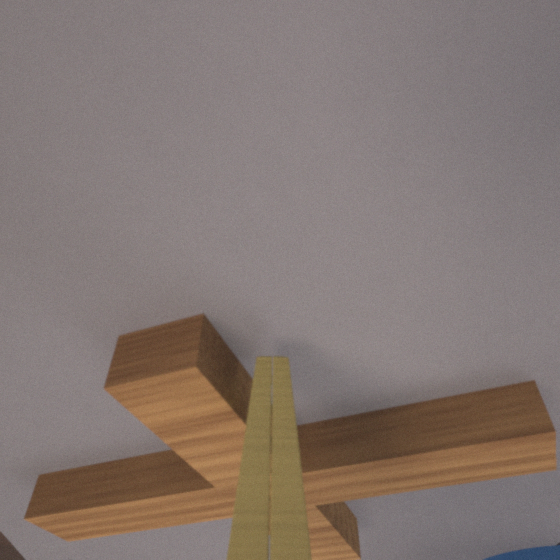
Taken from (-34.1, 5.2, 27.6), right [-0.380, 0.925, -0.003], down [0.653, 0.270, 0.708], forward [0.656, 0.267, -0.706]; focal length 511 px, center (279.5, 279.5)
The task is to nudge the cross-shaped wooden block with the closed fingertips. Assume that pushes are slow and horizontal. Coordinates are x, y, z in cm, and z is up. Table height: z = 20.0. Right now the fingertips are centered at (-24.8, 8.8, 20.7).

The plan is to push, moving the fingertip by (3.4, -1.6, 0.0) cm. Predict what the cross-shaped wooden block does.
It slides, and turns counterclockwise by about 20° (seen from above).
